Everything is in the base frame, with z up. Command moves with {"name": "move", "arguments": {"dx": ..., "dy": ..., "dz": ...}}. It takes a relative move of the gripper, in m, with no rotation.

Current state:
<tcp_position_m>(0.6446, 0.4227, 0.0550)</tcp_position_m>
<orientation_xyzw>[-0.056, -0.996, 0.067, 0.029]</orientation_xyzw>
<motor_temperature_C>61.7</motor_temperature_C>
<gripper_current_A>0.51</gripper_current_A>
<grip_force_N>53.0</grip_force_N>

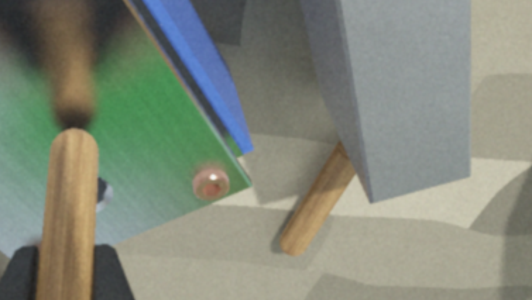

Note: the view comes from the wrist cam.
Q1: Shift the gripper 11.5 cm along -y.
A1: {"name": "move", "arguments": {"dx": 0.0000, "dy": -0.1150, "dz": 0.0000}}

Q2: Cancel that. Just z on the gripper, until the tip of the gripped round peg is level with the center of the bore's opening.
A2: {"name": "move", "arguments": {"dx": 0.0000, "dy": 0.0000, "dz": -0.0011}}
